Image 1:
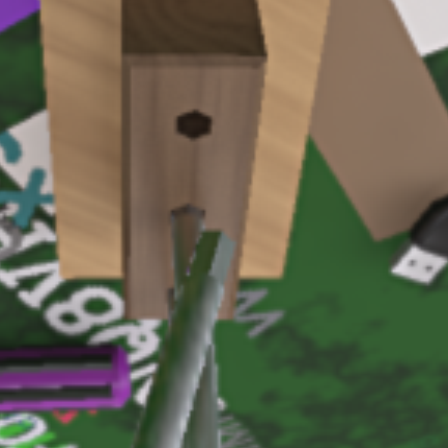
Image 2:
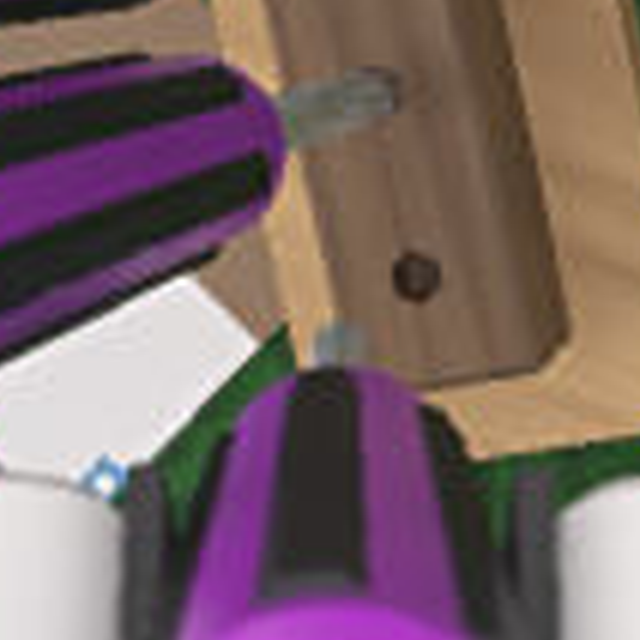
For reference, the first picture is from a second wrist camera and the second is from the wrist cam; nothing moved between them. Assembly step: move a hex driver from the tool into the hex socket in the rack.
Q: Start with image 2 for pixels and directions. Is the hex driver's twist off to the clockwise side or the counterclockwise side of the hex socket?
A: clockwise
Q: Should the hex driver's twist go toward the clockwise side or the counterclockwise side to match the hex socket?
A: counterclockwise
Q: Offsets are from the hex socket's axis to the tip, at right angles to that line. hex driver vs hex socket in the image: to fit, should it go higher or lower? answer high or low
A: high
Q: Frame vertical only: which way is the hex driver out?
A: Toward the bottom
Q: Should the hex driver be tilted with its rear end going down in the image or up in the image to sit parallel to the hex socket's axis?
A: Down
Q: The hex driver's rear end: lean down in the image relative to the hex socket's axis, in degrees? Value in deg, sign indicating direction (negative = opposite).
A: -4
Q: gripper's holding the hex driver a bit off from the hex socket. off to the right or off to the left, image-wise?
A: to the left
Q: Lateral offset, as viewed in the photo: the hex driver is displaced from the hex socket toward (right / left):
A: Left
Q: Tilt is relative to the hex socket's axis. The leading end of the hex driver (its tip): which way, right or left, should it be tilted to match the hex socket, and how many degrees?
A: Right, 15°
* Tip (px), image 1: (216, 241)
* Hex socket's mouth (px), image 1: (193, 125)
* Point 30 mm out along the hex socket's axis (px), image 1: (203, 245)
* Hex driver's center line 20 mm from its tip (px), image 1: (188, 337)
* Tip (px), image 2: (340, 345)
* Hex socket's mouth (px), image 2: (416, 278)
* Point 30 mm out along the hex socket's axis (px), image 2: (355, 322)
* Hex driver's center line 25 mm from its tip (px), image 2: (340, 379)
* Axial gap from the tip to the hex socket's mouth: 31.1 mm
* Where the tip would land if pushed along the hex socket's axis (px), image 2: (405, 297)
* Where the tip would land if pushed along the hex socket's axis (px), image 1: (204, 116)
